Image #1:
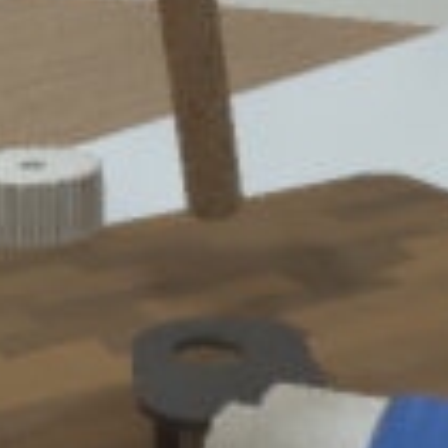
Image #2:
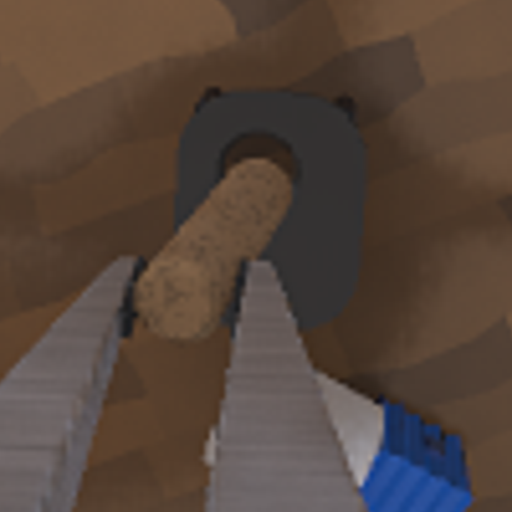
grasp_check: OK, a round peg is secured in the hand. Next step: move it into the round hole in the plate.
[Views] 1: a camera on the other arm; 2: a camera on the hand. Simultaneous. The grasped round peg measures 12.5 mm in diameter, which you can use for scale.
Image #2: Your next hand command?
Swing the round peg's back end 7 deg right, pivoting on its tip. Shift the round peg 2.4 mm left and 4.4 mm down in the image. Then slide it straight in.
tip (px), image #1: (215, 212)
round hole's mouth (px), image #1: (208, 348)
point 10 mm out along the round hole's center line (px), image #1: (209, 306)
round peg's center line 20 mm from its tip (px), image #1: (204, 124)
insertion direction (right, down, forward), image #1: [0.07, 0.96, 0.28]
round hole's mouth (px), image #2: (258, 172)
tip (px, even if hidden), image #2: (259, 189)
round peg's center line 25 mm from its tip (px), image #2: (231, 228)
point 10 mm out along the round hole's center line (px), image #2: (255, 184)
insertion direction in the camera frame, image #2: [-0.01, -0.27, 0.96]
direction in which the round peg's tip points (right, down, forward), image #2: [0.11, -0.26, 0.96]
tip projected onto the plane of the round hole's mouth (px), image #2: (269, 151)
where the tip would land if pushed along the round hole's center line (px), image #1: (215, 340)
